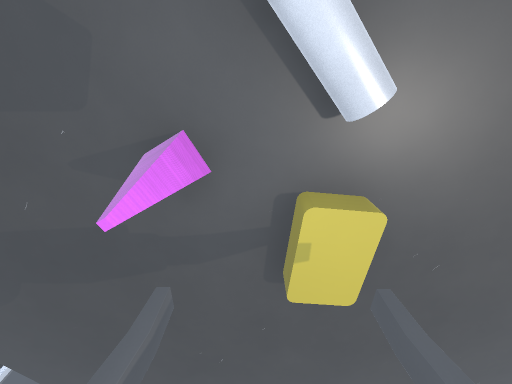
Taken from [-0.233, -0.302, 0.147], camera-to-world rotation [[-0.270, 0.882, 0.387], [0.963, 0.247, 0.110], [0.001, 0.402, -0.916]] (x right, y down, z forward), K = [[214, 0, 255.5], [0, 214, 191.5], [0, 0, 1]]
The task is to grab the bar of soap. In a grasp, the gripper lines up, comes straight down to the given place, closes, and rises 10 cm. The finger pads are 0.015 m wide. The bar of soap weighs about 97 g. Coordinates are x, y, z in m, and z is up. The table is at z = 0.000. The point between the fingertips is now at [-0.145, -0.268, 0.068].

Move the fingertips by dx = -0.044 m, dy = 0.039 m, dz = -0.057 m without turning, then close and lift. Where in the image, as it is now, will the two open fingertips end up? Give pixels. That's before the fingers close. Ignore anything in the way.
[265, 195] and [412, 196]

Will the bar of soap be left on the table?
Yes.

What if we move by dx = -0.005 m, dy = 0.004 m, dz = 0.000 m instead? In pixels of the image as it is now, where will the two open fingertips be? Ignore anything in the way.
[182, 292] and [385, 294]
